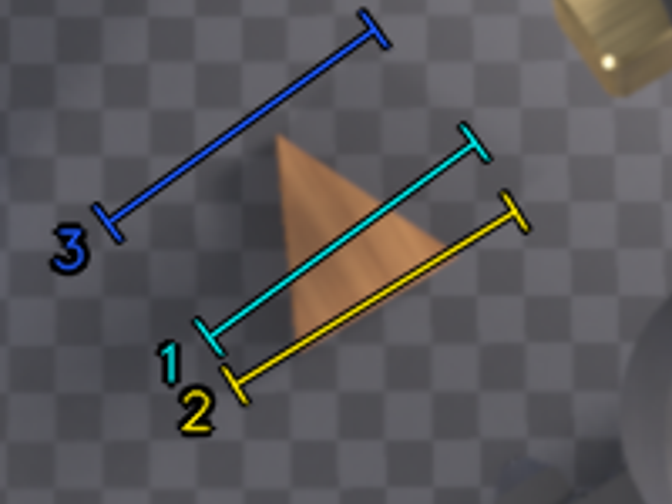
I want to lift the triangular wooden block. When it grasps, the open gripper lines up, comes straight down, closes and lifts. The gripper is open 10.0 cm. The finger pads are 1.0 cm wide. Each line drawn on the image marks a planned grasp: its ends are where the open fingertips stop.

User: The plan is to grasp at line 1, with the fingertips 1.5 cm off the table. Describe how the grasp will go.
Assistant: It's held firmly, and lifts cleanly.
